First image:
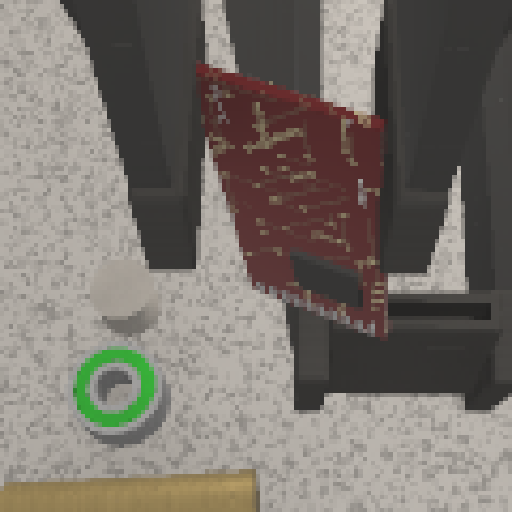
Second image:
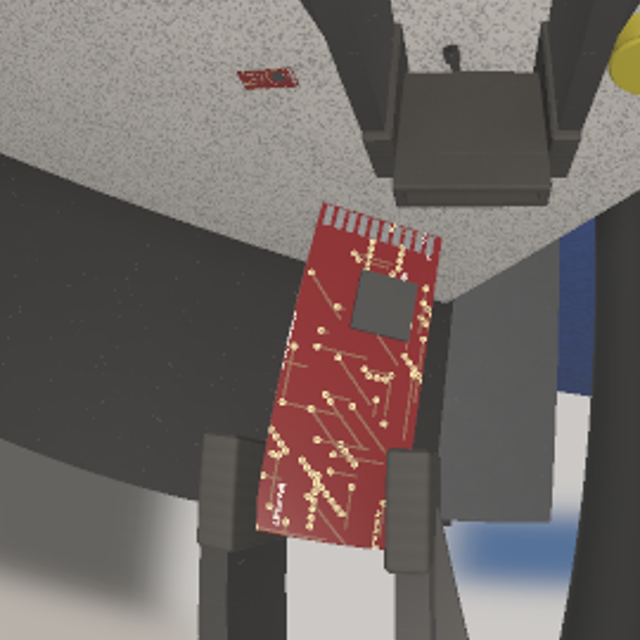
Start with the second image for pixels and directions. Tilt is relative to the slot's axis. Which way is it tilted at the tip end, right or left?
right
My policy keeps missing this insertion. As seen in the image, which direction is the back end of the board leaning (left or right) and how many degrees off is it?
Left, 6 degrees
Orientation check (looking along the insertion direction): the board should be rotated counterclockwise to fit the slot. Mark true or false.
True
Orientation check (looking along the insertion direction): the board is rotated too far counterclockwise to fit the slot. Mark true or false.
False
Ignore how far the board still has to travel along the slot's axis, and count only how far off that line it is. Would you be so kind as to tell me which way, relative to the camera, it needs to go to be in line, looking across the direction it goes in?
Toward the camera
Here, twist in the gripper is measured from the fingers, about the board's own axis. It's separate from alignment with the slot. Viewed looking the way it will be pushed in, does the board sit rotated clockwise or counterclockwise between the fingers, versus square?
clockwise
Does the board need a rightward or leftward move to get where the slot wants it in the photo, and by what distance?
Rightward, 15.0 mm
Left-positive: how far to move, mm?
-15.0 mm
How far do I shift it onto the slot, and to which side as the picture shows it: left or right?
15.0 mm to the right
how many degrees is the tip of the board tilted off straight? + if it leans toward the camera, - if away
+2°
